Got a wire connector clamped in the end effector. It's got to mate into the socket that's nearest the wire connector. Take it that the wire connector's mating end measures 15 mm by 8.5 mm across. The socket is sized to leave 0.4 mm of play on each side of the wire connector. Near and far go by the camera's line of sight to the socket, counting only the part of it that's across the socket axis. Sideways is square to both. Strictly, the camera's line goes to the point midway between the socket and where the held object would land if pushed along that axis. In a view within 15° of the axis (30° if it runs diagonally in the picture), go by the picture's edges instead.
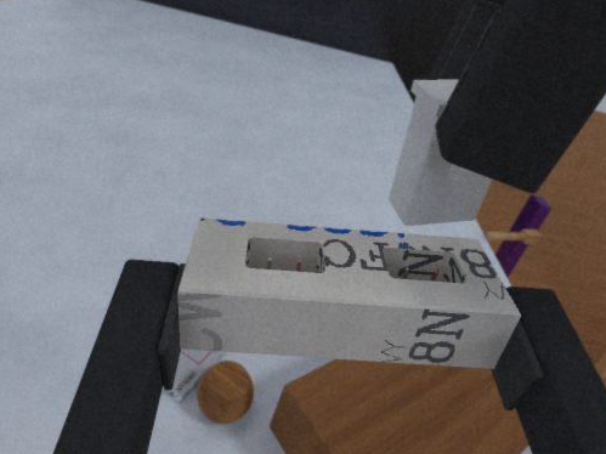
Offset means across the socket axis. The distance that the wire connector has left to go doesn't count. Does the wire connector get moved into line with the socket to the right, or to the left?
right
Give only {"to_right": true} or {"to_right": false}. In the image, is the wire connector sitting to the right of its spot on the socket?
{"to_right": false}
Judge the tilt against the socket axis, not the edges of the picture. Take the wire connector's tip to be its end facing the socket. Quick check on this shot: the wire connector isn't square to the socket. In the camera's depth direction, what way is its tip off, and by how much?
Away from the camera, 4°
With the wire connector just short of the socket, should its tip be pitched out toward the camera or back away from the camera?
Out toward the camera
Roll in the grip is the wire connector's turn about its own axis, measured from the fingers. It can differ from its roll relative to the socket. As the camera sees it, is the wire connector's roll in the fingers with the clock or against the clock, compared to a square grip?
against the clock
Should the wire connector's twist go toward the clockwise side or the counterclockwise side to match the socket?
clockwise
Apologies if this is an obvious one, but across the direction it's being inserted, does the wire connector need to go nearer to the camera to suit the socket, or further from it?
nearer
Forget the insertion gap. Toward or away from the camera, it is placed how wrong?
Too far away from the camera
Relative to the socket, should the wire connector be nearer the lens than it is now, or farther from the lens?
Nearer
